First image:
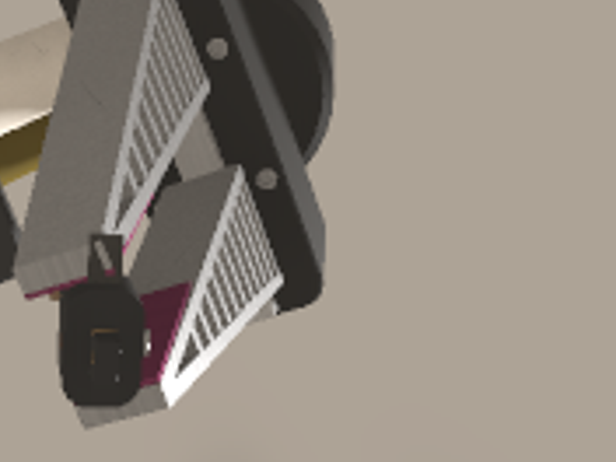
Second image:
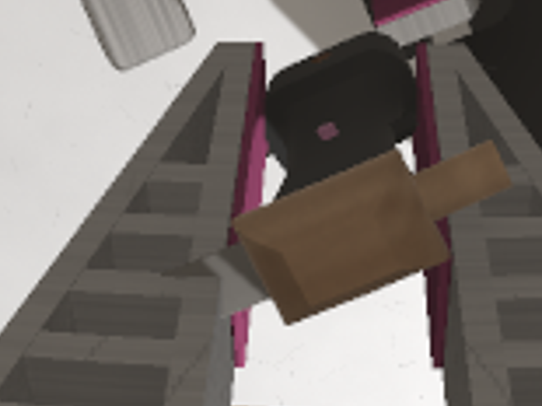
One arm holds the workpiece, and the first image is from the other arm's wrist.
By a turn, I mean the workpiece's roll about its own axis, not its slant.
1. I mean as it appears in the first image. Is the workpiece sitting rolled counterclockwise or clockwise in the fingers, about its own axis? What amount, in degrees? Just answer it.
Clockwise, 25°
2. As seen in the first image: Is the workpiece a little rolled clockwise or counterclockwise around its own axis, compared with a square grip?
Clockwise
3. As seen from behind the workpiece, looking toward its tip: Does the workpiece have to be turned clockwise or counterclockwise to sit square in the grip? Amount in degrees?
Clockwise, 25°
